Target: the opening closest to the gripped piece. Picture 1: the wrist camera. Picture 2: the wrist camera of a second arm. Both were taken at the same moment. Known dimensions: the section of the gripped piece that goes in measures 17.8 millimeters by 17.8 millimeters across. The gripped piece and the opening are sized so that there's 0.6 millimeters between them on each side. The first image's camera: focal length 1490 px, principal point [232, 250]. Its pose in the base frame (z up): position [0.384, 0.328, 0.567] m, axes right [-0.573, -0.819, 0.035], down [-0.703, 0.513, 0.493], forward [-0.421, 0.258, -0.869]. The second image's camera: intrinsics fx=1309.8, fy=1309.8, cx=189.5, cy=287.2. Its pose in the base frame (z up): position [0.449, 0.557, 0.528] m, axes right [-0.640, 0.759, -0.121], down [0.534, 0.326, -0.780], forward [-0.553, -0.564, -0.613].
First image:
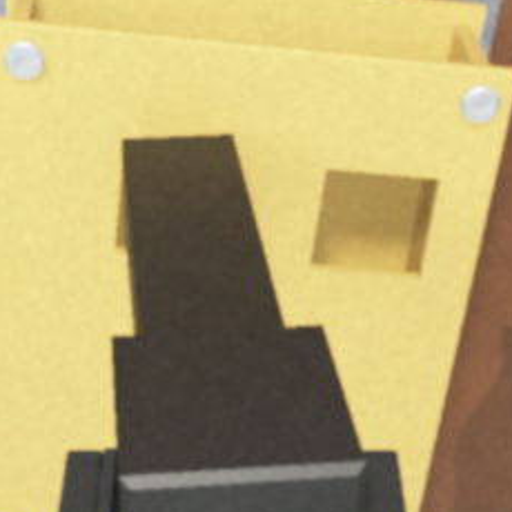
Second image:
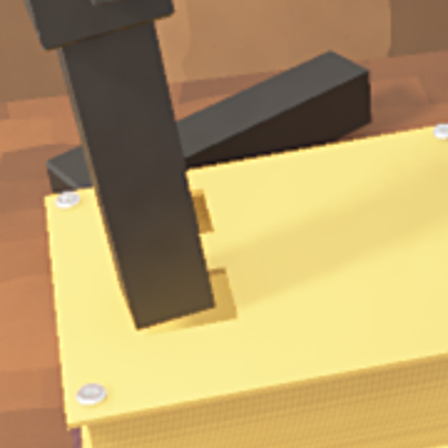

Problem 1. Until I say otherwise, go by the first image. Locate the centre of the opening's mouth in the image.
[176, 207]

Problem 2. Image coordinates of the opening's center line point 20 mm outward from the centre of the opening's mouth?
[176, 268]

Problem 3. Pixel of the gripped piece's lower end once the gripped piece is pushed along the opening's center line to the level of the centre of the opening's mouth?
[178, 181]

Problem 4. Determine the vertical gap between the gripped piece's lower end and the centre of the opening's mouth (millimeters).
2 mm

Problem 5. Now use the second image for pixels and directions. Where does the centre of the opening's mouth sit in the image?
[189, 299]

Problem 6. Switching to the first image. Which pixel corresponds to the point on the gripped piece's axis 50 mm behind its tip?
[204, 341]

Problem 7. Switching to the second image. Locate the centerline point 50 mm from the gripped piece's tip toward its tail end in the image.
[118, 95]

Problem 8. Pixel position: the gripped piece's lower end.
[167, 298]

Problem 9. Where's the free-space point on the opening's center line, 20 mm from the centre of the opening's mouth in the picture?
[177, 226]

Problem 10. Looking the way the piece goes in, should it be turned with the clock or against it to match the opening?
With it

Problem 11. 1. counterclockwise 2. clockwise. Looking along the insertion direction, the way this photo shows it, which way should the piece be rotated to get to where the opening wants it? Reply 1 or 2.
2

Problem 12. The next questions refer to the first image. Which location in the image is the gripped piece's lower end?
[178, 185]

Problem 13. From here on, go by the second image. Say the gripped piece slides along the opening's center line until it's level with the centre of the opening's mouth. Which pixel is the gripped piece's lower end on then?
[168, 304]

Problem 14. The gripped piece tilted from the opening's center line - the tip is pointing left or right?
Right

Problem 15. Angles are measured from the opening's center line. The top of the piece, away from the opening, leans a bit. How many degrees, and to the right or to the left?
3.2° to the left

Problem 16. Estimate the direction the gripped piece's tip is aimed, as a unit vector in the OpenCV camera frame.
[0.18, 0.81, 0.56]

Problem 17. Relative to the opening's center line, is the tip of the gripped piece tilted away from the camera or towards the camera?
Towards

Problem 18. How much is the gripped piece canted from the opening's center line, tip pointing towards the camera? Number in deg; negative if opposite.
3.5

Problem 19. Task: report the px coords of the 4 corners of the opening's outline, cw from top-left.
[141, 281], [224, 266], [239, 318], [151, 335]

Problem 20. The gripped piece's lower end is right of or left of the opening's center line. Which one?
Left

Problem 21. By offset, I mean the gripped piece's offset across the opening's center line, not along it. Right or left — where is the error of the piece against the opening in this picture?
Left

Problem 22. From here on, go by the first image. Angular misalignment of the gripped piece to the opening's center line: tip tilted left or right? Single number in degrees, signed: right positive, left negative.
-3.9

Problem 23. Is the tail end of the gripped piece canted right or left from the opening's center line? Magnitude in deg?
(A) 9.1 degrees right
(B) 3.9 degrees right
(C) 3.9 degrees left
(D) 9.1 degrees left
B
